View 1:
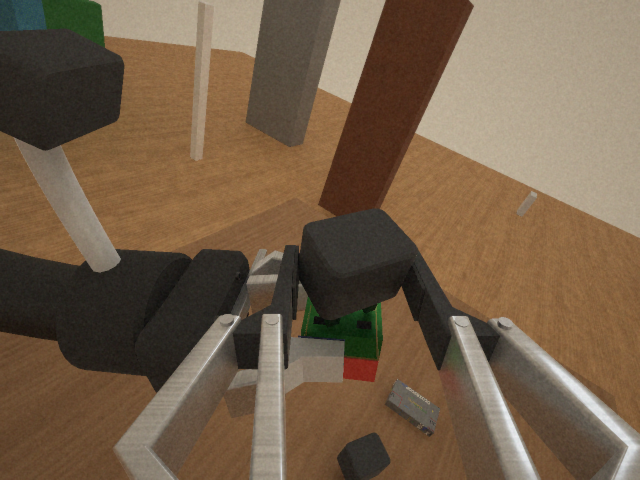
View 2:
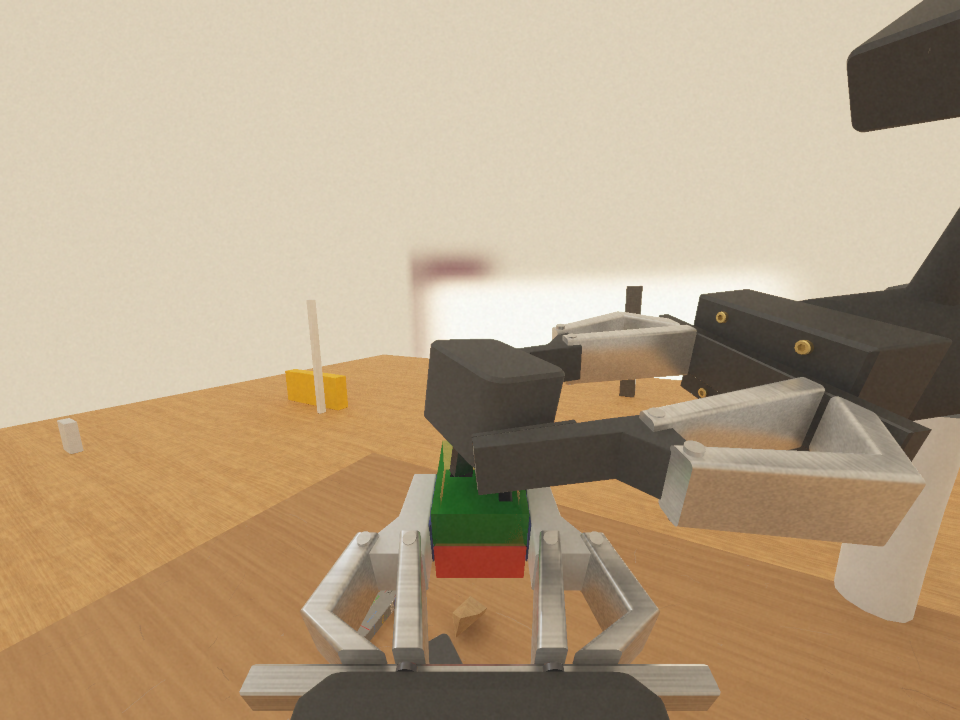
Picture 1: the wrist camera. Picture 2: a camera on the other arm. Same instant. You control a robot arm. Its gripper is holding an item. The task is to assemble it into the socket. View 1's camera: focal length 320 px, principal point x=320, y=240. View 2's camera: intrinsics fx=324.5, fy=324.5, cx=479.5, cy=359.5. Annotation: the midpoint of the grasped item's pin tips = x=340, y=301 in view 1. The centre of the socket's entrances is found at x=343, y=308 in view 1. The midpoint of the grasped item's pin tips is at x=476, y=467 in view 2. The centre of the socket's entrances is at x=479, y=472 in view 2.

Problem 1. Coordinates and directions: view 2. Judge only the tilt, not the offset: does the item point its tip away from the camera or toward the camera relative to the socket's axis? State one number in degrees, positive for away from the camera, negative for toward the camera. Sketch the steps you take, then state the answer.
Tip at x=476, y=467
30 mm back along its center line: x=487, y=399
If it were straight, that would be at x=476, y=403
The difference has a component of 6.1 px away from the camera
At about 1.47 px/mm, that's 6.1 / 1.47 = 4.1 mm
Its tail end leans asin(4.1 / 30) = 8° that way, so its tip points toward the camera
Answer: -8
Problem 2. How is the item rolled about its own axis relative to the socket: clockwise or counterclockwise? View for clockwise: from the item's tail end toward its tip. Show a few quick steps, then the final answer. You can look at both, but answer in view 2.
Across its tip, its midline runs from x=451, y=475 to x=499, y=460
Matched to the socket, that would run from x=448, y=464 to x=505, y=470
So it's rolled about 34° counterclockwise
Answer: counterclockwise
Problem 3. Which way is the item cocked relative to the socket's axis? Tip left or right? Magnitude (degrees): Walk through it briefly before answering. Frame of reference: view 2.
Tip at x=476, y=467
30 mm back along its center line: x=487, y=399
If it were straight, that would be at x=476, y=403
The difference has a component of 11.2 px right
At about 2.73 px/mm, that's 11.2 / 2.73 = 4.1 mm
Its tail end leans asin(4.1 / 30) = 8° that way, so its tip points left
Answer: left, 8°
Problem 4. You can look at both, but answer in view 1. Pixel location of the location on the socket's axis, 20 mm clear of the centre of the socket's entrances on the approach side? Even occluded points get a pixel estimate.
x=345, y=280
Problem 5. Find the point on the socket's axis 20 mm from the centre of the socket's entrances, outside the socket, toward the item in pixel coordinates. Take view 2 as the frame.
x=479, y=432
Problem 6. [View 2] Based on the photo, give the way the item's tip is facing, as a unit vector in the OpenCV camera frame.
[-0.14, 0.95, 0.29]
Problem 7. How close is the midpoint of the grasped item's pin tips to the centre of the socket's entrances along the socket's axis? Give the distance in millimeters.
3.9 mm
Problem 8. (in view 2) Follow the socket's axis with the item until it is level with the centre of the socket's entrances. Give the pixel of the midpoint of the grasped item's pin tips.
x=476, y=475
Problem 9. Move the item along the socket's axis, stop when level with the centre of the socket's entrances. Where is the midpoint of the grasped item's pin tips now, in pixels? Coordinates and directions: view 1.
x=340, y=306
